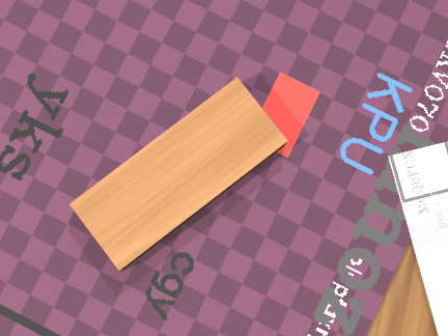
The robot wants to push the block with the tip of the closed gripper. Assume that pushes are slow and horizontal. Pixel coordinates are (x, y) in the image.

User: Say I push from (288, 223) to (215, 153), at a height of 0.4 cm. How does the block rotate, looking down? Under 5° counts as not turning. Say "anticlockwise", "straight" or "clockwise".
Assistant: anticlockwise
